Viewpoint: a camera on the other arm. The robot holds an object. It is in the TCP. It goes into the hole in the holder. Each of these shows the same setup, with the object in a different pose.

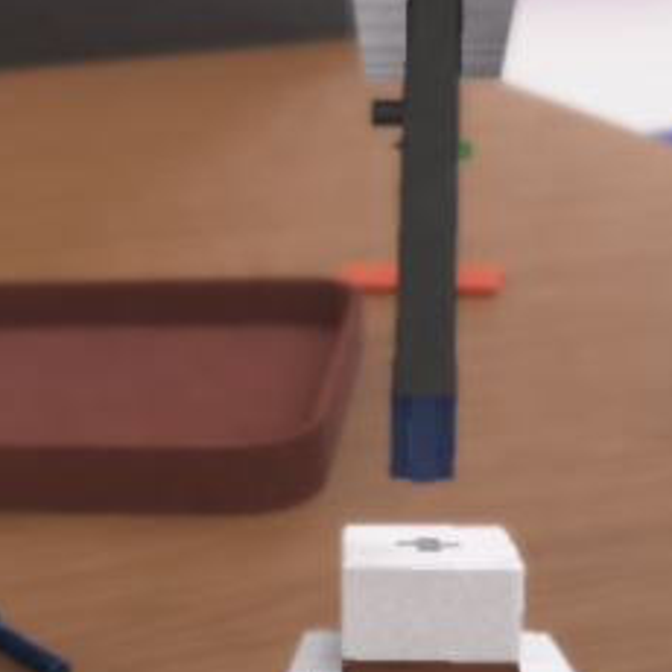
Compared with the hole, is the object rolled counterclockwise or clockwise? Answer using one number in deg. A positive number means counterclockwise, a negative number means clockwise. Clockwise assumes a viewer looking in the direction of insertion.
-1
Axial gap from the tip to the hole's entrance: 8 mm

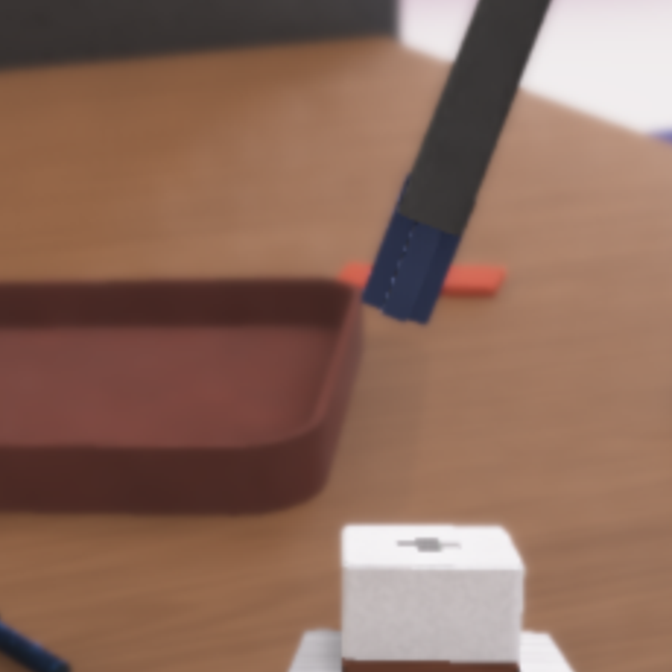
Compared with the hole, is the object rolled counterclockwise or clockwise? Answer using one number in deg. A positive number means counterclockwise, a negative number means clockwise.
0
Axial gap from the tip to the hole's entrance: 25 mm

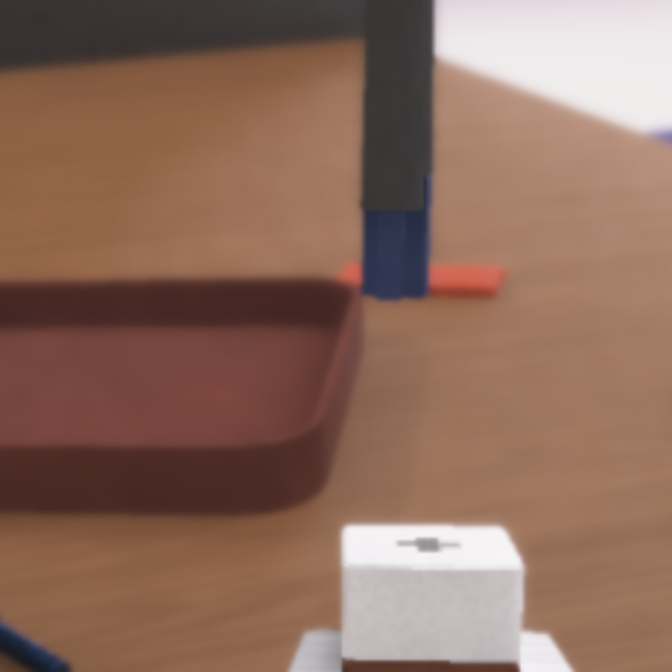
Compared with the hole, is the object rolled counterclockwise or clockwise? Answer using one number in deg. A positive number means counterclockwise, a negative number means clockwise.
-15
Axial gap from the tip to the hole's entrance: 26 mm

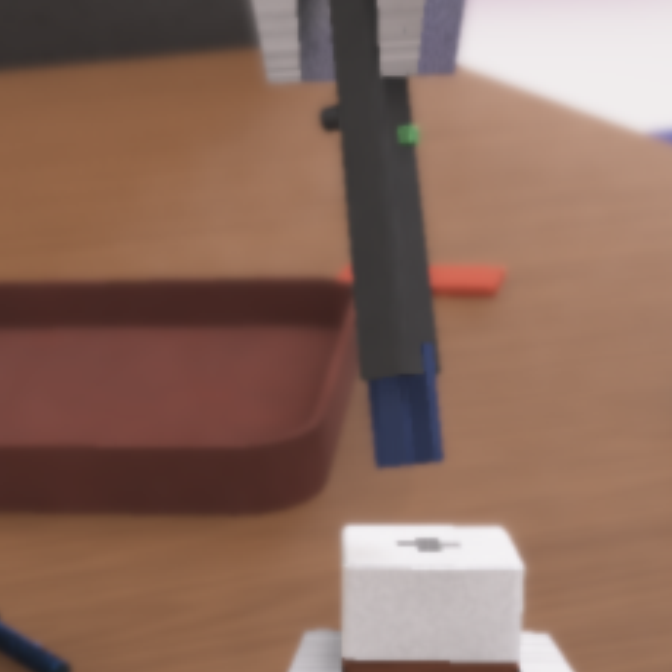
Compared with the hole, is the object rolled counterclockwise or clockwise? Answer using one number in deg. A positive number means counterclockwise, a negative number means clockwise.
-27
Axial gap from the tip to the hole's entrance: 9 mm

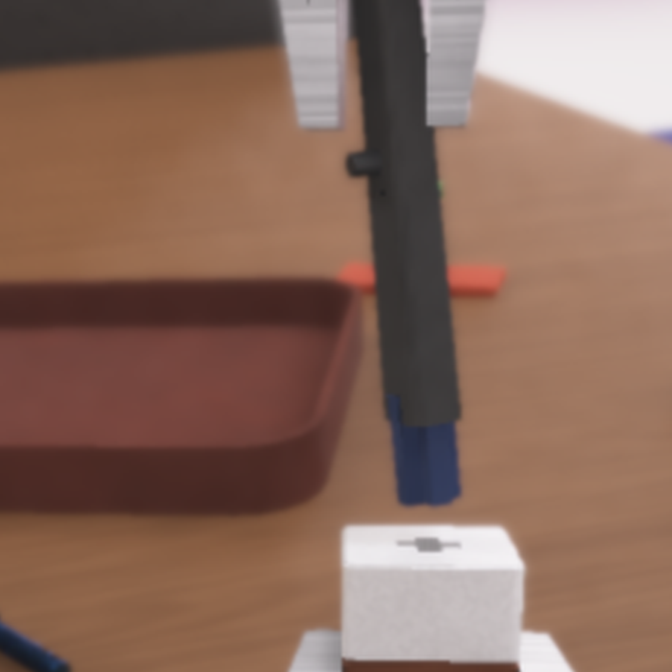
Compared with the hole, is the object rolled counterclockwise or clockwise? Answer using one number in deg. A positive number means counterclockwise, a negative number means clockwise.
23
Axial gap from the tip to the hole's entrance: 4 mm

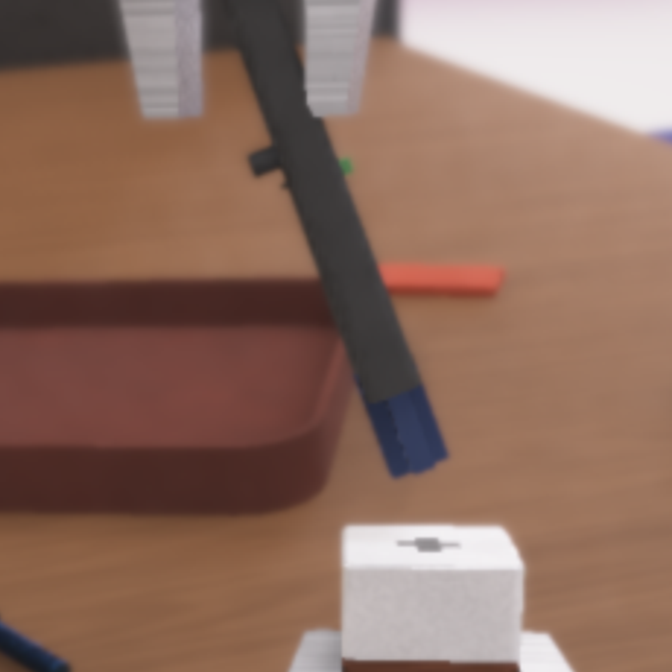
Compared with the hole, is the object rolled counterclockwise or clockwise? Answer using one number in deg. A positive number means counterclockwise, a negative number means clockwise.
7
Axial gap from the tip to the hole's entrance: 7 mm

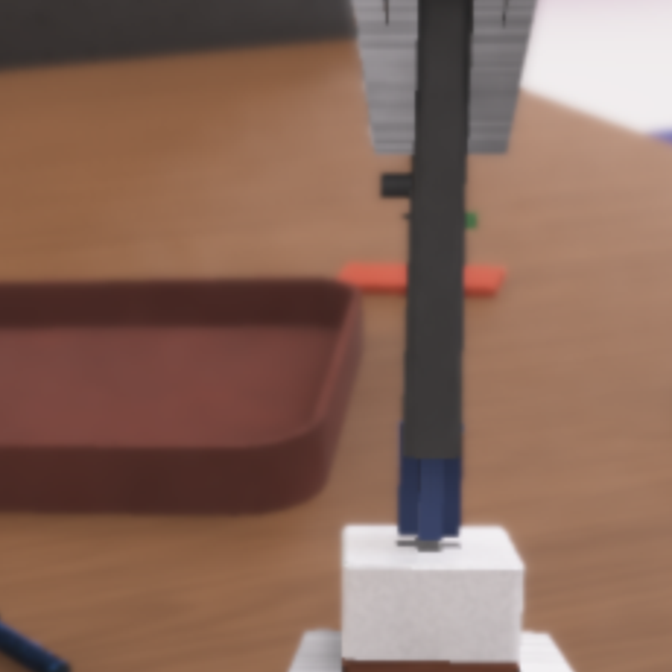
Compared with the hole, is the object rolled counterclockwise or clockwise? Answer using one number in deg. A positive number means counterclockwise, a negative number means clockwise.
0
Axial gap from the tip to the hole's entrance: 1 mm

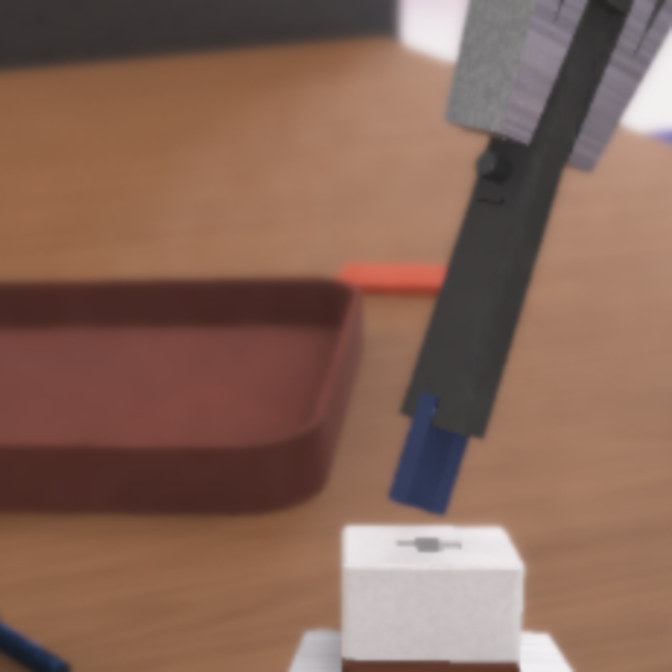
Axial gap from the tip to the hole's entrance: 3 mm
